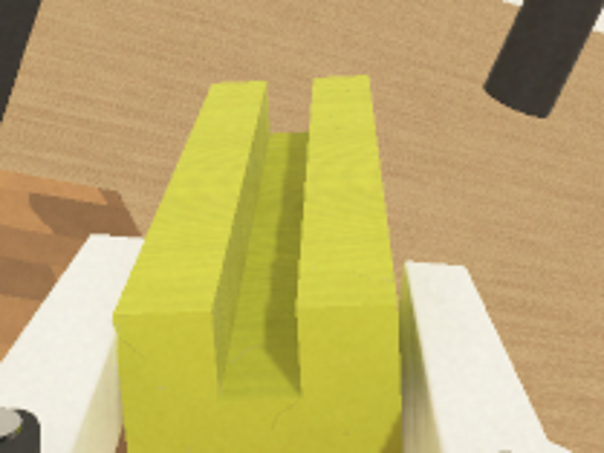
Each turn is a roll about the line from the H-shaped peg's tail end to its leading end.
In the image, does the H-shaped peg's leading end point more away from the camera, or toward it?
Away
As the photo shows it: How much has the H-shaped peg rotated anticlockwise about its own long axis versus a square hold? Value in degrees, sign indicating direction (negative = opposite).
8
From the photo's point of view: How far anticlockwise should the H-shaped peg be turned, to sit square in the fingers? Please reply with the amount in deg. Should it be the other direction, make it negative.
-8
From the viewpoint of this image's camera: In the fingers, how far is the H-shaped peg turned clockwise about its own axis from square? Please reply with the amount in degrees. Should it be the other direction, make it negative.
-8
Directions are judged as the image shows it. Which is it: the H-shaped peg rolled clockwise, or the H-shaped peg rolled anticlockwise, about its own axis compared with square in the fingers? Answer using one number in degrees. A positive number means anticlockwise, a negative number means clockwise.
8
